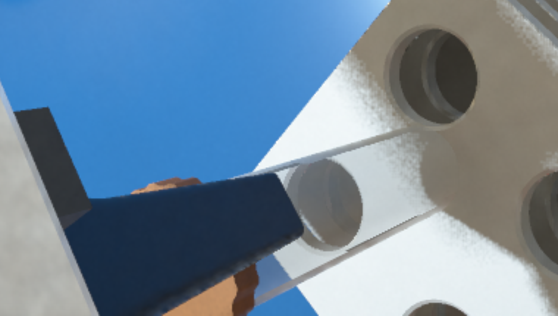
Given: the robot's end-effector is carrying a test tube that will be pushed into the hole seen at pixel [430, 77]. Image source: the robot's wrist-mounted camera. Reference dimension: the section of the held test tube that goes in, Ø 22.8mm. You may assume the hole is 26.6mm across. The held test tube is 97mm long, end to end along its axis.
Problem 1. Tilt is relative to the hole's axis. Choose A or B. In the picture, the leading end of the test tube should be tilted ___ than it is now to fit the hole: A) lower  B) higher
A
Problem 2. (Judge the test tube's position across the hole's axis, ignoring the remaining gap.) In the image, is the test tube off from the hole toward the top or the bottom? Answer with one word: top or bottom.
bottom
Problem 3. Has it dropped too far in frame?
Yes
